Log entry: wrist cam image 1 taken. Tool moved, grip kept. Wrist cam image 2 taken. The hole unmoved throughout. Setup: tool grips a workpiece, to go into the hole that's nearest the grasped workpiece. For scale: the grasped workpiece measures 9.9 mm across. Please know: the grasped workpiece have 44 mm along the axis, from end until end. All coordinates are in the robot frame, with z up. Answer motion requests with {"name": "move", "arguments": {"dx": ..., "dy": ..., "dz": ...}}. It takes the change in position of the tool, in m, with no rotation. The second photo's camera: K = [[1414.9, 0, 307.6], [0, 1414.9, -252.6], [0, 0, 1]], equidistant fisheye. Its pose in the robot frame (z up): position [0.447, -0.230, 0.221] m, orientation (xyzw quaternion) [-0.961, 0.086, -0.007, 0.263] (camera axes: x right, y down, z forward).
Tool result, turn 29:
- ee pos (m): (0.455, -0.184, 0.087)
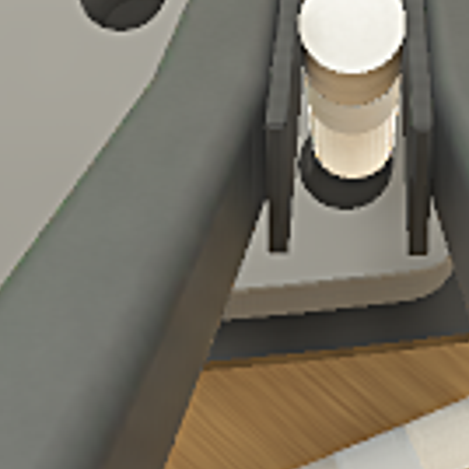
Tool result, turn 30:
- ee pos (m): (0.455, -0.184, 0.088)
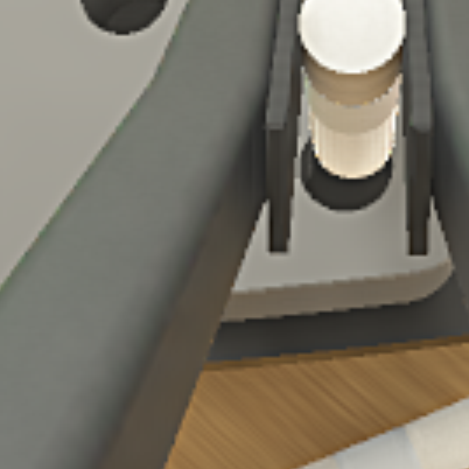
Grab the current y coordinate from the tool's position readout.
-0.184 m

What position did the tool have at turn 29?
(0.455, -0.184, 0.087)
